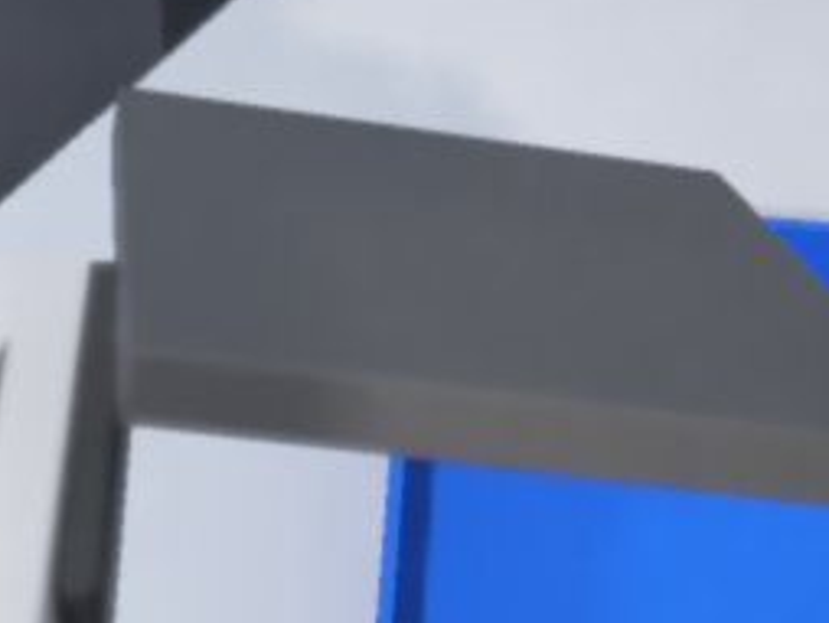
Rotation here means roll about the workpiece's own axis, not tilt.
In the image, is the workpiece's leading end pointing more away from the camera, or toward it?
Away
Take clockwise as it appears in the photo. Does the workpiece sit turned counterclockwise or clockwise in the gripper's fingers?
Clockwise
